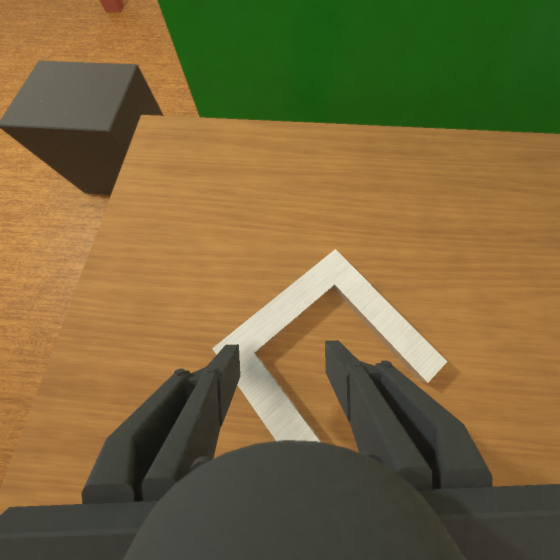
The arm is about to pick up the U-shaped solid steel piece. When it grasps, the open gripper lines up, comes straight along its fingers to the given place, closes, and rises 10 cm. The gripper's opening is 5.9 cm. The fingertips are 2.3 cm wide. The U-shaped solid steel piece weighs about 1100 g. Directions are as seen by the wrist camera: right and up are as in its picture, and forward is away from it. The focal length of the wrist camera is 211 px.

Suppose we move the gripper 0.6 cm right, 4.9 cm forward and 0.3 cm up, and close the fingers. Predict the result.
A finger hits the U-shaped solid steel piece on the way in.

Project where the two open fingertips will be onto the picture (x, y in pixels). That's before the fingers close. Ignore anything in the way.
(256, 336) and (320, 334)
